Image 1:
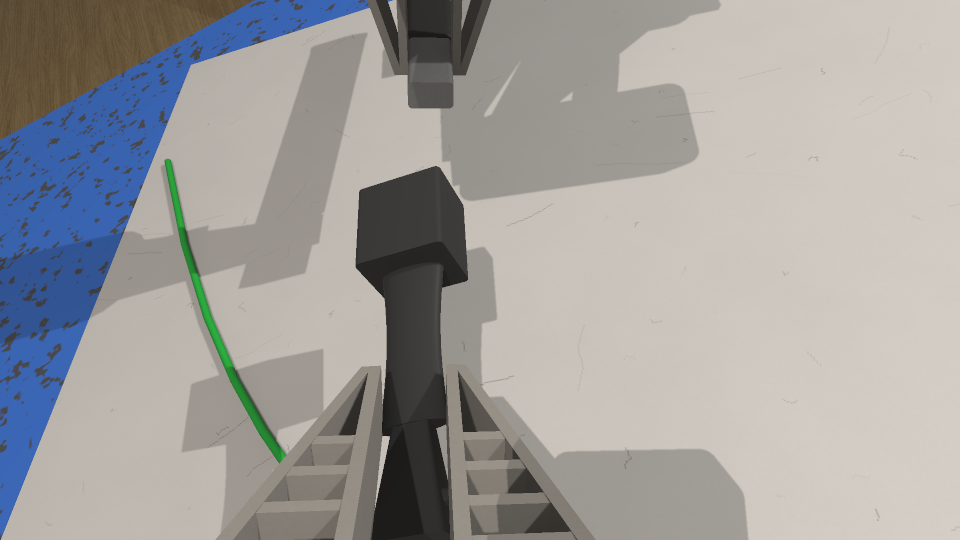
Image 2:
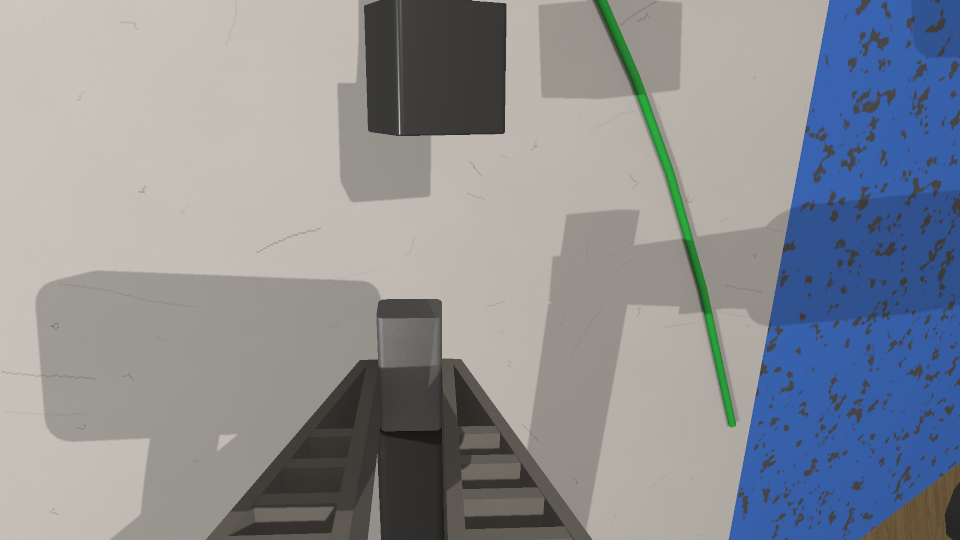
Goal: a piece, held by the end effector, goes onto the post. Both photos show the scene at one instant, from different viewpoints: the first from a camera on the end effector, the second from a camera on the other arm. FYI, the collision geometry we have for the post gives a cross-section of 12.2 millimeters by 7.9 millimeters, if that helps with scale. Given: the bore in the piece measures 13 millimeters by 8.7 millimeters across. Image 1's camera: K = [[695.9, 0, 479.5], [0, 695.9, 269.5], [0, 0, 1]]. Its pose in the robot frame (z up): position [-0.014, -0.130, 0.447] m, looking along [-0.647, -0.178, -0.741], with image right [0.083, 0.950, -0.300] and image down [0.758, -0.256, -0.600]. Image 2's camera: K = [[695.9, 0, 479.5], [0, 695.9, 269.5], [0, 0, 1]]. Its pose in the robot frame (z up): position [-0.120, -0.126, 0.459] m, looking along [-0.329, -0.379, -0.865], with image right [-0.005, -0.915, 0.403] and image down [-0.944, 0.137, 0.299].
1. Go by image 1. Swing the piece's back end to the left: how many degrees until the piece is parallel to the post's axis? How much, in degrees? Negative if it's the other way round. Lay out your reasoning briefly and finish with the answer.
Leading end at [412, 198]
50 mm back along its center line: [413, 385]
If it were straight, that would be at [410, 361]
The difference has a component of 2.8 px to the right
At about 5.1 px/mm, that's 2.8 / 5.1 = 0.5 mm
Its back end leans asin(0.5 / 50) = 1° that way, so its leading end points to the left
=> +1
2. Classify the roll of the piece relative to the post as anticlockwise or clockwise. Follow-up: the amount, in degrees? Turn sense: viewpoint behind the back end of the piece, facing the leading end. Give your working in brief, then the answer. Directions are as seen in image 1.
Across its leading end, its midline runs from [373, 210] to [452, 186]
Matched to the post, that would run from [368, 199] to [455, 197]
So it's rolled about 23° anticlockwise
=> 23° anticlockwise
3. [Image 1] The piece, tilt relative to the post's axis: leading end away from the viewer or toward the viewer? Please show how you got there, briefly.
If it were straight, the piece would be seen about 39° from end-on
It's seen about 49° from end-on
Its back end leans 49 - 39 = 10° away from the viewer, so its leading end points toward the viewer
=> Toward
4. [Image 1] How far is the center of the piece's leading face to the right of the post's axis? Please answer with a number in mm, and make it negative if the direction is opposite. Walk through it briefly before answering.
Leading end at [412, 198], post at [430, 95]
Gap along the axis ≈ 31.2 mm
Pushed straight on, it lands at [413, 127]
Its miss has a component of 17.6 px to the left
Scale that way ≈ 3.71 px/mm
Offset = 17.6 / 3.71 = 4.7 mm
=> -4.7
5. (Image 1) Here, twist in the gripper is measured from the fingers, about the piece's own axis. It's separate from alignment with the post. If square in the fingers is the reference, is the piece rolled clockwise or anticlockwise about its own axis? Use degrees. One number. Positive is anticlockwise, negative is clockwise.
+23
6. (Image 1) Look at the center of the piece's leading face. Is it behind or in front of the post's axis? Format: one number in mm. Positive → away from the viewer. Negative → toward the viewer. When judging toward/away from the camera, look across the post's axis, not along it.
+10.0
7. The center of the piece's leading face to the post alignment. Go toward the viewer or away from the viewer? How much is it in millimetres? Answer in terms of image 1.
10.0 mm toward
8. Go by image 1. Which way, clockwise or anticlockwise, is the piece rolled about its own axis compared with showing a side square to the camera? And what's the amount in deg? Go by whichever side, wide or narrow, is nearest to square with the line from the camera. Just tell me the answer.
25° anticlockwise
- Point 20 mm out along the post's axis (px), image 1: [431, 138]
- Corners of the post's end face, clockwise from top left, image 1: [407, 82], [453, 82], [453, 108], [408, 108]
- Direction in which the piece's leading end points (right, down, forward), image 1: [-0.06, -0.81, 0.58]
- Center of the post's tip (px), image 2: [409, 308]
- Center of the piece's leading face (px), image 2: [435, 132]
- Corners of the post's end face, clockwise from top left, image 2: [378, 299], [441, 298], [442, 318], [375, 318]
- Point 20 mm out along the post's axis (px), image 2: [408, 208]
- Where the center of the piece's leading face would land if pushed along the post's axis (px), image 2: [435, 285]
